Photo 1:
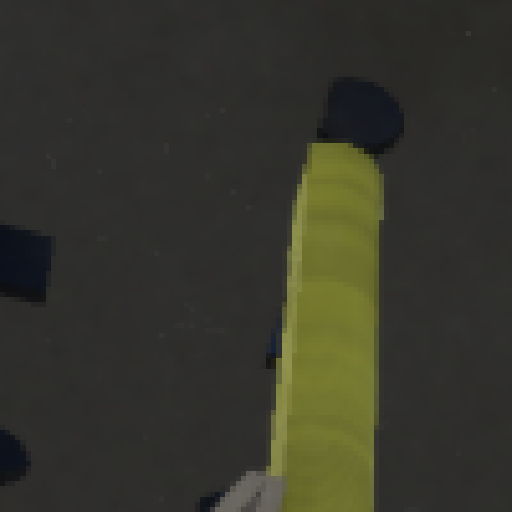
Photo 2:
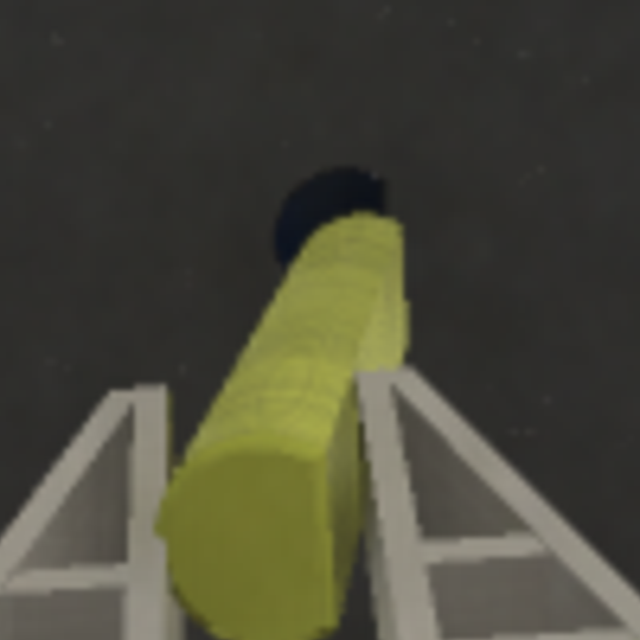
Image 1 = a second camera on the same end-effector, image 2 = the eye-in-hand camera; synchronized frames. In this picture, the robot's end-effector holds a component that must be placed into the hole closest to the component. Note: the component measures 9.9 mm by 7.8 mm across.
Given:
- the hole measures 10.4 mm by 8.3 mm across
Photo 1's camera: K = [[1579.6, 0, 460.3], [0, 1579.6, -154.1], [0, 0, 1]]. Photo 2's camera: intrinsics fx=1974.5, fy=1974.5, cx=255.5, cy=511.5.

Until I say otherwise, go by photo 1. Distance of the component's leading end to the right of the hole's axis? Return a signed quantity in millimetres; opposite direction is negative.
-1
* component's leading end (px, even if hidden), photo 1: (331,177)
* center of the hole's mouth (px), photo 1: (353,120)
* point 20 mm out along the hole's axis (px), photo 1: (317,250)
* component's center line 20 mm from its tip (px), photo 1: (320,330)
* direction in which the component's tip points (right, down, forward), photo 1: [-0.03, -0.49, 0.87]
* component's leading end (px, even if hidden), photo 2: (364,283)
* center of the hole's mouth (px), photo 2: (344,239)
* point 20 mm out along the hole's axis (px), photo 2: (362,289)
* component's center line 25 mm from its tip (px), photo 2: (332,368)
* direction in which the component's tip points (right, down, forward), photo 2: [0.13, -0.31, 0.94]
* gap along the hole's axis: 11 mm
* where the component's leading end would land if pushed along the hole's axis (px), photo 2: (354,256)
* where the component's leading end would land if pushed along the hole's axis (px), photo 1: (350,109)

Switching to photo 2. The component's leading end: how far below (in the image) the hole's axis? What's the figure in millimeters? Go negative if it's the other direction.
1
